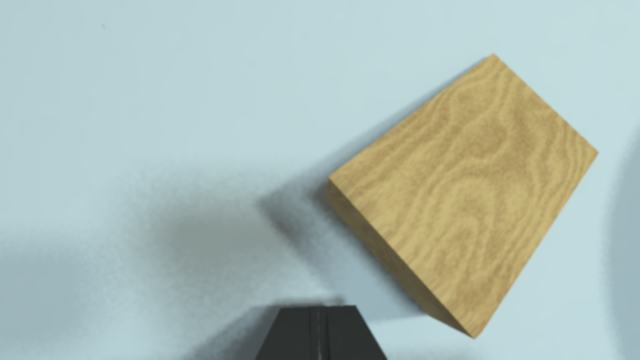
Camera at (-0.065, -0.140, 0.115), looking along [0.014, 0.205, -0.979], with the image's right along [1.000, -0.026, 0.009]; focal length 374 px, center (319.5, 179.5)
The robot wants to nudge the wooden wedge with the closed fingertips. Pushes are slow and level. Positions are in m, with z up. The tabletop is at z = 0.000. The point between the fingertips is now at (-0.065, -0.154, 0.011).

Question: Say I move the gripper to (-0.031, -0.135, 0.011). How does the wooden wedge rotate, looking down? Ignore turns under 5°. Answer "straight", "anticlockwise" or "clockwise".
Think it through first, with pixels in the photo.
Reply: The push goes from (318, 312) to (438, 236).
In the photo, it goes mostly right.
The center of mass is at (450, 191).
The push's line passes below the center of mass.
Pushing right, below the center of mass, turns it counterclockwise.
Answer: anticlockwise

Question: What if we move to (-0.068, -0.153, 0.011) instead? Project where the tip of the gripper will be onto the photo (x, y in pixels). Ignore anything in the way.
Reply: (306, 311)
